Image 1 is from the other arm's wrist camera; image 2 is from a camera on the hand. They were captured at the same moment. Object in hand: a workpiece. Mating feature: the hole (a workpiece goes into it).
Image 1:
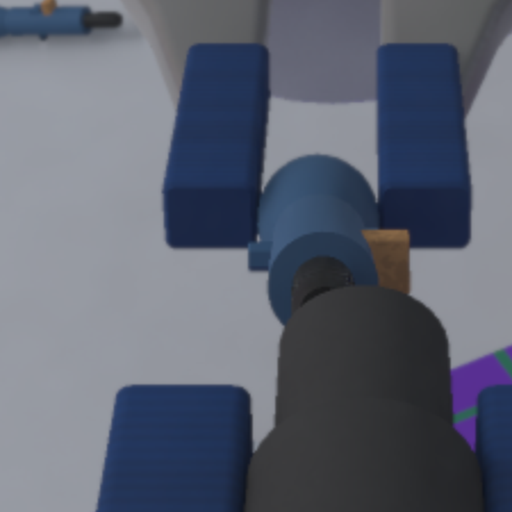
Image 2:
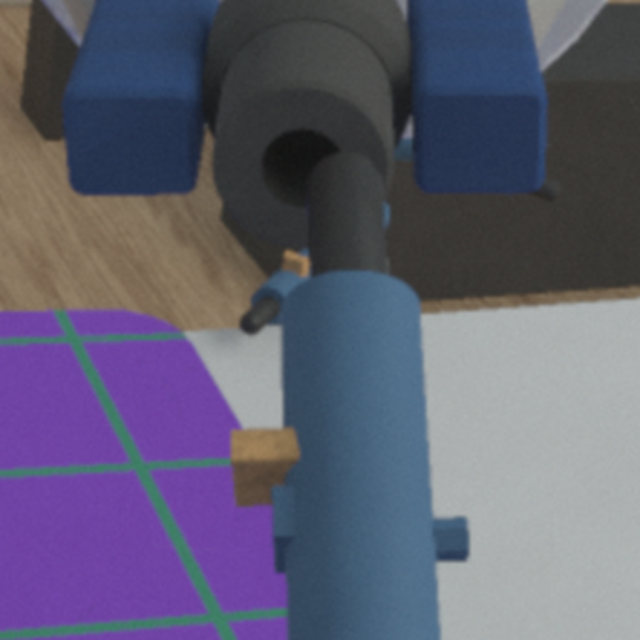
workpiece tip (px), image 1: [325, 312]
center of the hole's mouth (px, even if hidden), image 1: [364, 348]
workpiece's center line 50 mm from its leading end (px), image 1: [318, 220]
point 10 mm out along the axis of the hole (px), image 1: [363, 260]
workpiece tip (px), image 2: [344, 170]
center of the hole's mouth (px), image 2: [302, 168]
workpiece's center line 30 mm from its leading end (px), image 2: [362, 590]
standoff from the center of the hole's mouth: 2.7 mm
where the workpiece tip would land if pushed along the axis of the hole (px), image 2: [344, 154]
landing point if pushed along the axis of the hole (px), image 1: [324, 338]

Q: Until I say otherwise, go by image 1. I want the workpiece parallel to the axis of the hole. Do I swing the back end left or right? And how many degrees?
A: right, 2°

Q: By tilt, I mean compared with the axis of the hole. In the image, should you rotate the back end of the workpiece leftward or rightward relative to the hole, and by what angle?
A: Rightward, 2°

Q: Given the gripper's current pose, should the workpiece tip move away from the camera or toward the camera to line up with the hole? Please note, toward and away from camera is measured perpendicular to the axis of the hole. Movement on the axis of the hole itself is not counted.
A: away

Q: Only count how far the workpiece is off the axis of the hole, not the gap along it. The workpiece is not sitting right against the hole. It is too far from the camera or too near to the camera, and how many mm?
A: Too near to the camera, by 0.9 mm.

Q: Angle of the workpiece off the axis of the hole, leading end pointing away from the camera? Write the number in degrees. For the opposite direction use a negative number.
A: -29
